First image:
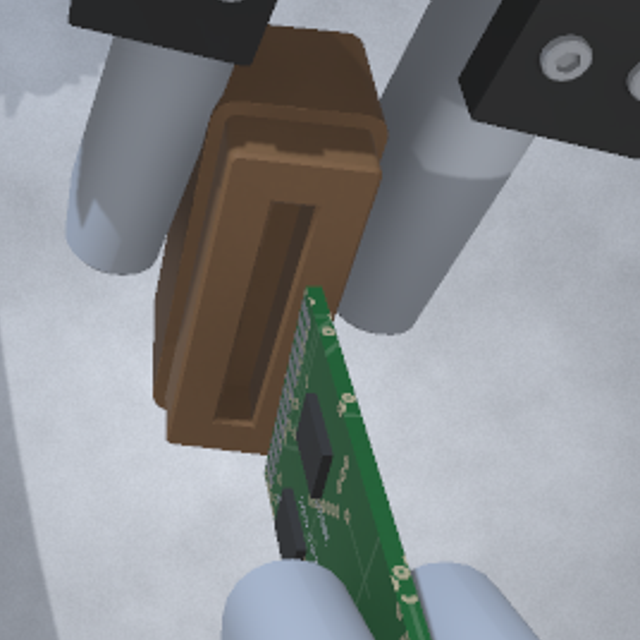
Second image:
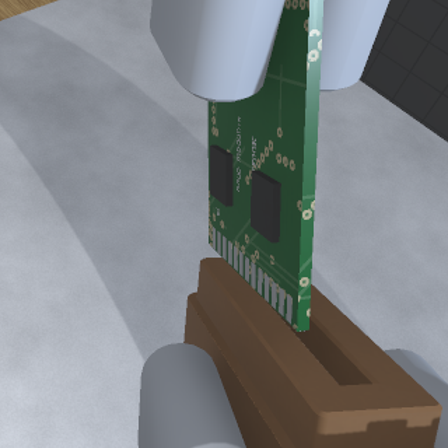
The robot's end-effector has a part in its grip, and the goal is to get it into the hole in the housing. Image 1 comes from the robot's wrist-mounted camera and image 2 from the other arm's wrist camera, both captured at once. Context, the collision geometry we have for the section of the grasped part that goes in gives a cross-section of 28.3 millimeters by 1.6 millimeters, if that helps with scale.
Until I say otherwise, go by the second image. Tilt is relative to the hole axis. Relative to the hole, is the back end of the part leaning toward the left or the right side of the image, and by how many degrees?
Toward the left side, 5 degrees
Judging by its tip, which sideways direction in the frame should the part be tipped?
Left
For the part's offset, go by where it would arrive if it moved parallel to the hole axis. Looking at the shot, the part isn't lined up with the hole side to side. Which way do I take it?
Right
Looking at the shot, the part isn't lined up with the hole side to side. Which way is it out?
Left
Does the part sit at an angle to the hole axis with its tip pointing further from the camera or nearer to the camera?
further
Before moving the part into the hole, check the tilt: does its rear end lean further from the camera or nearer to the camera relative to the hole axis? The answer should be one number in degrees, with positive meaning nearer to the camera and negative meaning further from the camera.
3
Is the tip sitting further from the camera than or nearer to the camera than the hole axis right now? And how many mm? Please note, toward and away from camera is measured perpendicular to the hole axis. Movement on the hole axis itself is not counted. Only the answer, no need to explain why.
4 mm further
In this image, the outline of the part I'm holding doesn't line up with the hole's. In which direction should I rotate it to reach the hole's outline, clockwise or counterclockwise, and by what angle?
Clockwise, 4°.
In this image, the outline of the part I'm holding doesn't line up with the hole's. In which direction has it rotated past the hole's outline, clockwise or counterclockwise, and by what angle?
Counterclockwise, 4°.
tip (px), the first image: [290, 385]
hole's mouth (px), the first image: [262, 323]
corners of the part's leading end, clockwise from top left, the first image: [305, 284], [321, 284], [277, 471], [263, 471]
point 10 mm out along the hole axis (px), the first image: [269, 392]
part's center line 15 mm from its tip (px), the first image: [318, 496]
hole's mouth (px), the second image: [297, 316]
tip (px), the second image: [251, 282]
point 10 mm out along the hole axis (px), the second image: [306, 247]
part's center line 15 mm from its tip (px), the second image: [253, 182]
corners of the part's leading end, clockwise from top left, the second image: [208, 245], [218, 244], [309, 330], [296, 333]
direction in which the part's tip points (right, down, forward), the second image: [0.07, 0.95, 0.30]
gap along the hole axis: 2 mm
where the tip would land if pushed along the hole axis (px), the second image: [250, 296]
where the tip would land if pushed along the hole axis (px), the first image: [288, 370]
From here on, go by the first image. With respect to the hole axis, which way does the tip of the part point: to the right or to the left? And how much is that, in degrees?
5° left
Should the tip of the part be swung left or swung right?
It should be swung right.
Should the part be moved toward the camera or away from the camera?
toward the camera
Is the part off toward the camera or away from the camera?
away from the camera
